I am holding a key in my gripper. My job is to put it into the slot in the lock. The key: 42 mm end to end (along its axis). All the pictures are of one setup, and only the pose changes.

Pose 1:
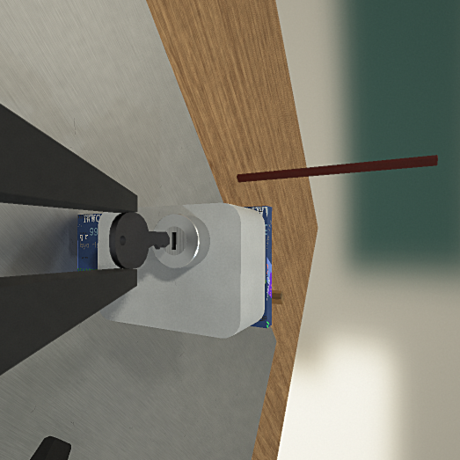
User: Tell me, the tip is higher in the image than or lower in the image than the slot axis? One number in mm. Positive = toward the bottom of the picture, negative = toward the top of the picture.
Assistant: 0.0
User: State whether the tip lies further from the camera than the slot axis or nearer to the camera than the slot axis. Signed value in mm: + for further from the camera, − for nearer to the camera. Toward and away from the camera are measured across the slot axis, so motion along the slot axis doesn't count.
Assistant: 0.0
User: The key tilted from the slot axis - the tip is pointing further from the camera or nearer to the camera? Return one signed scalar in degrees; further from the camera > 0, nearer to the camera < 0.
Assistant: 0.0
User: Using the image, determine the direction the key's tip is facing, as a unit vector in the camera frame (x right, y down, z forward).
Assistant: [0.55, 0.01, 0.84]
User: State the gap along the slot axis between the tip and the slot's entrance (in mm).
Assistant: 5.8

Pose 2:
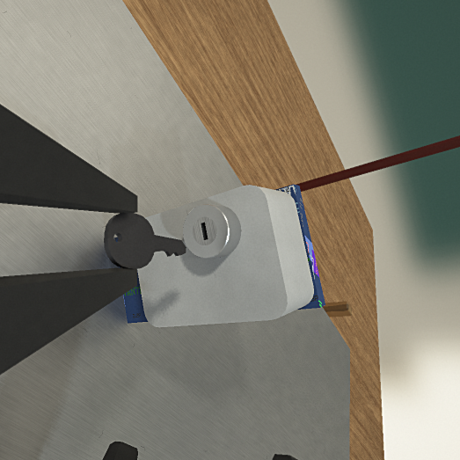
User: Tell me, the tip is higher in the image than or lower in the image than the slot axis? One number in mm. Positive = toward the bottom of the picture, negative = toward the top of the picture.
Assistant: 9.0
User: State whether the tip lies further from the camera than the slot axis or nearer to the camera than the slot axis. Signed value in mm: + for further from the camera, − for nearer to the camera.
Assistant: -0.7
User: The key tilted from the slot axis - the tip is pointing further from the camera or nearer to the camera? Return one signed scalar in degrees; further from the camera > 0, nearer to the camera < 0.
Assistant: -12.5
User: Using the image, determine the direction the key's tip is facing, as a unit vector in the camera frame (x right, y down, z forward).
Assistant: [0.79, 0.15, 0.59]
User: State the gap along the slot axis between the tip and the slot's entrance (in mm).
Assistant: 18.7

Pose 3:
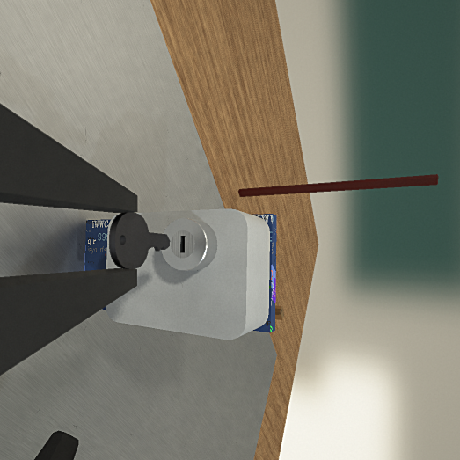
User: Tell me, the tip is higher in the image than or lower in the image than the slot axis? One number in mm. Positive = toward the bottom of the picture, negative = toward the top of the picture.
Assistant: 0.1
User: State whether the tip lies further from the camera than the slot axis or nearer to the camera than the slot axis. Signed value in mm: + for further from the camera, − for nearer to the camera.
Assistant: 0.1
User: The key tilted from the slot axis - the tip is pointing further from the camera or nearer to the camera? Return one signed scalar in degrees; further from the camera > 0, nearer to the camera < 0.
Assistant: 0.0
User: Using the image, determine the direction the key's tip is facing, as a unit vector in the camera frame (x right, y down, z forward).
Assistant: [0.55, 0.05, 0.83]
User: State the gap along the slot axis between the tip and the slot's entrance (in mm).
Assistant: 14.4

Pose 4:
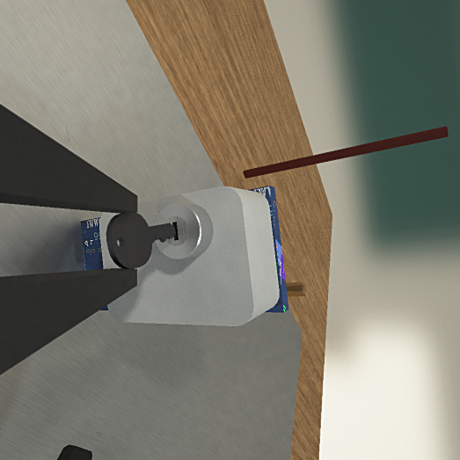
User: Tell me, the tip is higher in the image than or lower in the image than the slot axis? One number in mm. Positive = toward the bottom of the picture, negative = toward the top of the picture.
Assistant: 0.0
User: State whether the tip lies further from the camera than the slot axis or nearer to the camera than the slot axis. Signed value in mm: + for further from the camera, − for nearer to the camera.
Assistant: 0.0
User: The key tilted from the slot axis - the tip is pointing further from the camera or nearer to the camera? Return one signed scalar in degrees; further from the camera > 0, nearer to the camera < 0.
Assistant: -4.6
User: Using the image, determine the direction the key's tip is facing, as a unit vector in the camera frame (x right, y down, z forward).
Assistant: [0.63, -0.14, 0.76]
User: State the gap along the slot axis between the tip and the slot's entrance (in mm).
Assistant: 1.6

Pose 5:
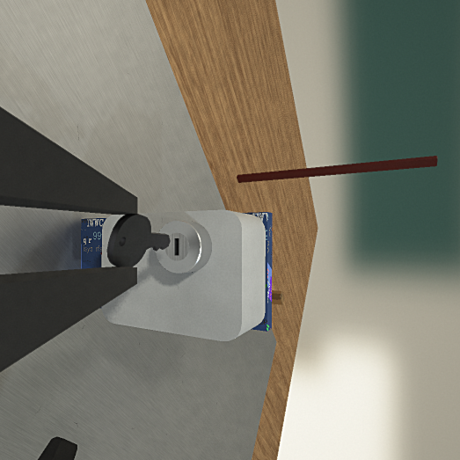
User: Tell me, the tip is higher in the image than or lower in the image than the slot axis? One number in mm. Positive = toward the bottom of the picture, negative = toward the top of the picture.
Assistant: -2.0
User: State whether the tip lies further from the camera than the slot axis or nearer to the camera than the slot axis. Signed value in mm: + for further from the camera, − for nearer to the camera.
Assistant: -1.3
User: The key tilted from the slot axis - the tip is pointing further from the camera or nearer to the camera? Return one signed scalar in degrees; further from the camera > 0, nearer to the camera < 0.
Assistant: 0.3
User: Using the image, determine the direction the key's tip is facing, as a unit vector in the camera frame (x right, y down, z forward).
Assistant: [0.54, 0.04, 0.84]
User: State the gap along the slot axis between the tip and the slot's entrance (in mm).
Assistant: 11.2

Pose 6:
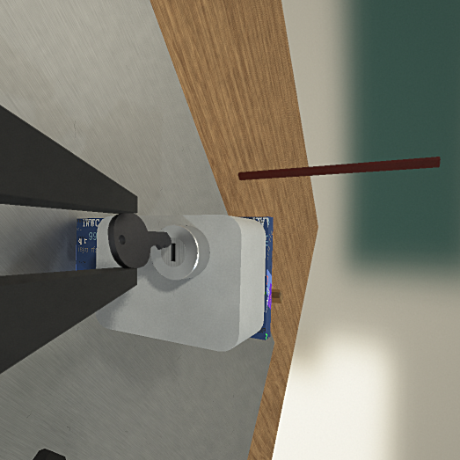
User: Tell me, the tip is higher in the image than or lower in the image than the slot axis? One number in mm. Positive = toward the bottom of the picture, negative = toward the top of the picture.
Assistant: -5.5
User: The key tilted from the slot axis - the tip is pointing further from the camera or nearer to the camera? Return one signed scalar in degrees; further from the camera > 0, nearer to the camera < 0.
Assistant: -1.6
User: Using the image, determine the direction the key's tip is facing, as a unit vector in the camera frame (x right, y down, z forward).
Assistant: [0.57, 0.02, 0.82]
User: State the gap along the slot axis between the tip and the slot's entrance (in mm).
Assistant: 3.6
